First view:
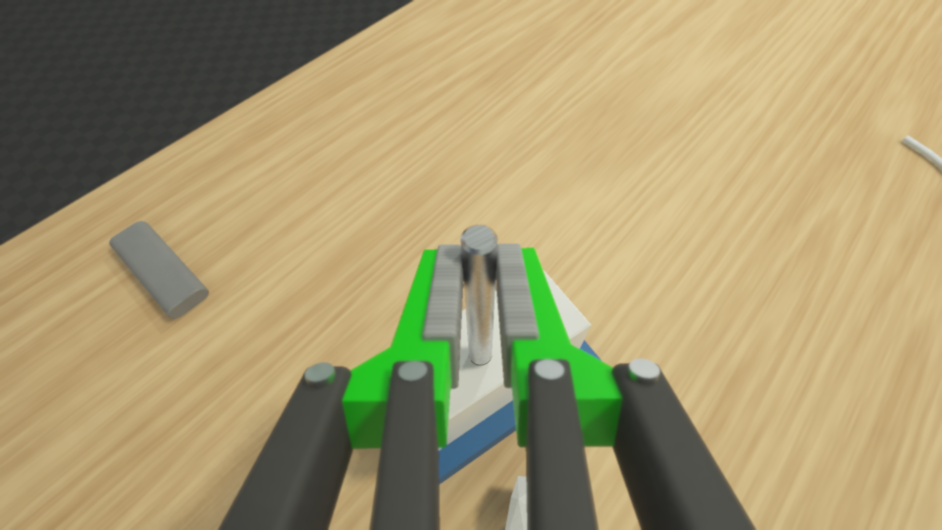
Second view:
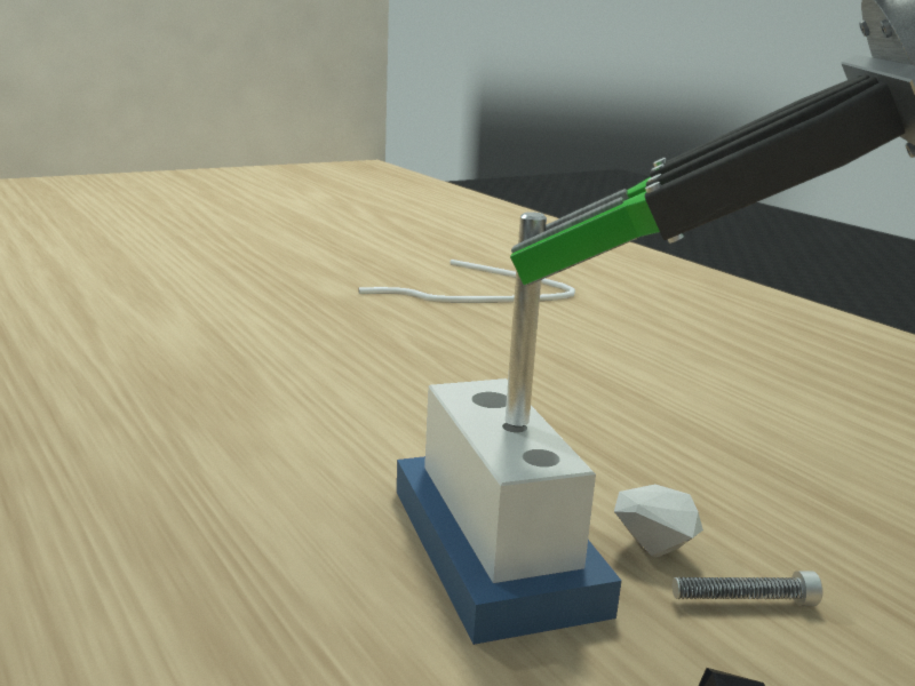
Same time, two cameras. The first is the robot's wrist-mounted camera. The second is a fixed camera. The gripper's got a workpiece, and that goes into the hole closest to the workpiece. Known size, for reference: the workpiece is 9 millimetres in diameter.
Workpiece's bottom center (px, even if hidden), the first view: [480, 354]
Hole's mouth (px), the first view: [480, 354]
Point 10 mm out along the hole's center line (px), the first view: [480, 344]
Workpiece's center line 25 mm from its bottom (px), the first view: [480, 327]
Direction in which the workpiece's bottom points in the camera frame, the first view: [0.02, 0.53, 0.85]
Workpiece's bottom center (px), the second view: [517, 422]
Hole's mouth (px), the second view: [514, 426]
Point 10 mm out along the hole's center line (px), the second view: [516, 402]
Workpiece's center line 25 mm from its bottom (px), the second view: [522, 360]
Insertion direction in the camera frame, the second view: [-0.05, 0.93, 0.35]
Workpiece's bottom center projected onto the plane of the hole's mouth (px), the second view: [516, 427]
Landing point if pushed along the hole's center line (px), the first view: [480, 355]
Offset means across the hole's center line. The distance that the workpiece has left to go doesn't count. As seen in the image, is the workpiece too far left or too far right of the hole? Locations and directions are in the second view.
Too far right
